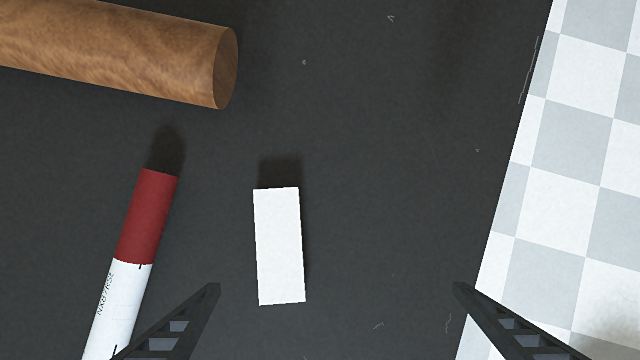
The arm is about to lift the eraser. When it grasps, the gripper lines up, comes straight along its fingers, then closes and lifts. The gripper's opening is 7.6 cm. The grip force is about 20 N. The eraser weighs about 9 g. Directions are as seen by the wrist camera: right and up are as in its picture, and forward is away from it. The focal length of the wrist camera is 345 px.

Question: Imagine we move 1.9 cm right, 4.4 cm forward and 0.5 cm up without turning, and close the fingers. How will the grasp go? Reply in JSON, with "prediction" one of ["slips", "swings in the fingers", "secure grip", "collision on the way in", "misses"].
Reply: {"prediction": "collision on the way in"}
